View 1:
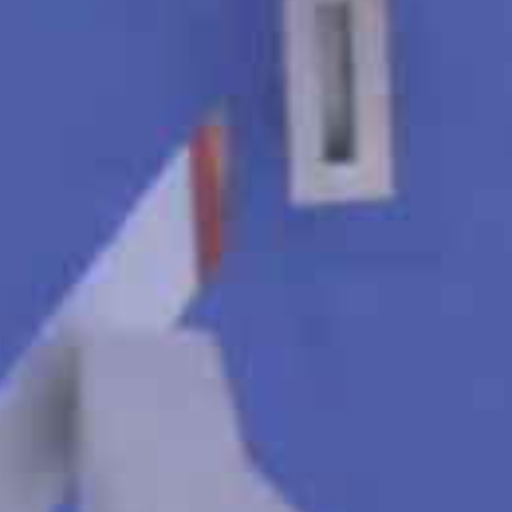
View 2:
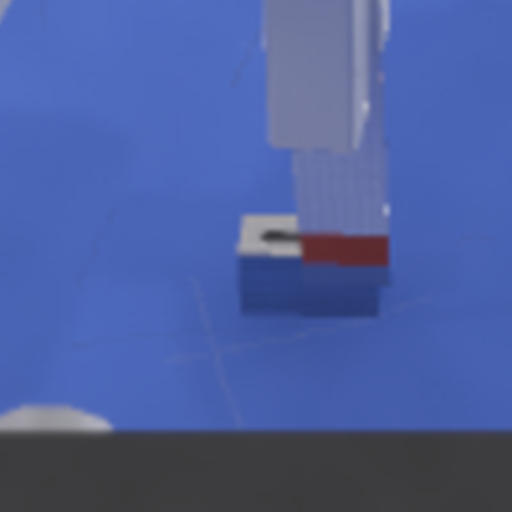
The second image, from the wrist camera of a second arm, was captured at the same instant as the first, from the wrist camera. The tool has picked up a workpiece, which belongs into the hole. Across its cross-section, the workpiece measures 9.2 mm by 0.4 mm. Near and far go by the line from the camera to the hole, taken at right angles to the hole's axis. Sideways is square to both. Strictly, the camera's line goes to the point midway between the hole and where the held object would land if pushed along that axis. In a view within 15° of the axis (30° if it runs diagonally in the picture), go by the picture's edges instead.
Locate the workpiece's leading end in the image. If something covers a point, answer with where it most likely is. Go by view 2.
(347, 282)
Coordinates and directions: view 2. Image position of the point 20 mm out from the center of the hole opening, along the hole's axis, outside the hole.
(306, 90)
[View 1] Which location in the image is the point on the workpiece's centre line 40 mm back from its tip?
(60, 403)
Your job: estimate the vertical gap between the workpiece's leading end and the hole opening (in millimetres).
0 mm
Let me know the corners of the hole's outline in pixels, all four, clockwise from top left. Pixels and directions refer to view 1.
(320, 8), (348, 5), (354, 165), (326, 167)
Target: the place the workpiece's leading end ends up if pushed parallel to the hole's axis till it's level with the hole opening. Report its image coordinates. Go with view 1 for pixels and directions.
(224, 166)
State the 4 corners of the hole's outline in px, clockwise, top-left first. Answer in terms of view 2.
(263, 228), (359, 231), (358, 242), (261, 239)
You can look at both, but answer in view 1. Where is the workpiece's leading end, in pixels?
(224, 167)
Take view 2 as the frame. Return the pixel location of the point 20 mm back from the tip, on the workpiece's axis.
(340, 179)
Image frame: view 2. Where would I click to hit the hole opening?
(310, 235)
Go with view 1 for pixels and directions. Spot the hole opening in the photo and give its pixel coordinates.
(337, 87)
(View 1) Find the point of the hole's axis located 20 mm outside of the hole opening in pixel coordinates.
(381, 179)
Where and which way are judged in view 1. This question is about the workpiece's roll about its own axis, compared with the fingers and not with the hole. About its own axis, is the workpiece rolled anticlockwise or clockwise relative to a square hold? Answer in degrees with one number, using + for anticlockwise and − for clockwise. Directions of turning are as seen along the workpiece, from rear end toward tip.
5
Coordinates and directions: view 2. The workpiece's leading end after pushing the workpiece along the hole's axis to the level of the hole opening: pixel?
(347, 284)
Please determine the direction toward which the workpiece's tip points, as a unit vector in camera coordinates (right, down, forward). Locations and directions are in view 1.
[0.29, -0.36, 0.89]
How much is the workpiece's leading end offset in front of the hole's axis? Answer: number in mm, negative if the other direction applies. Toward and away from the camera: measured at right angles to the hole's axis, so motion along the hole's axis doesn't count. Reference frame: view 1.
-2
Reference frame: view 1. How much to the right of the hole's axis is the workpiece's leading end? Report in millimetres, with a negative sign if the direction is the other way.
-9
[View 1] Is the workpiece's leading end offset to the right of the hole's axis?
no
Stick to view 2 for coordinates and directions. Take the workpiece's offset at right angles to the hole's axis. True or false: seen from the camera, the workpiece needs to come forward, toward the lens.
False
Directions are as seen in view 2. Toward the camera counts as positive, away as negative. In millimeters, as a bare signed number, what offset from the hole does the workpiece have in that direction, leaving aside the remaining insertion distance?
8
